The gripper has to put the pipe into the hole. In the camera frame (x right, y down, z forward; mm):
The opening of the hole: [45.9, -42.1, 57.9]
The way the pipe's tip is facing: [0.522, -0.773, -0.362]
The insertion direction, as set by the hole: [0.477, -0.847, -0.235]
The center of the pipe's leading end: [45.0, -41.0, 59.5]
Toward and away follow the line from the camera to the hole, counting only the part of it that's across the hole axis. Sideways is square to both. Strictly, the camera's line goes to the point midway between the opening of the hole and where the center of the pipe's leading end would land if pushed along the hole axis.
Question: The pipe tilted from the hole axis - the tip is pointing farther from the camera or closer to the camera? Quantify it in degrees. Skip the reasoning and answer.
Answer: 6° closer
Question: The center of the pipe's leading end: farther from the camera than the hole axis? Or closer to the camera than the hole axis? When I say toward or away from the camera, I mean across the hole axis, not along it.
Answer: farther
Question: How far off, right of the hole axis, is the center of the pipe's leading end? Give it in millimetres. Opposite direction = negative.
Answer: -1
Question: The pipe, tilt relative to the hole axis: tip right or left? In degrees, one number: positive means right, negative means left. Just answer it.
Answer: 6
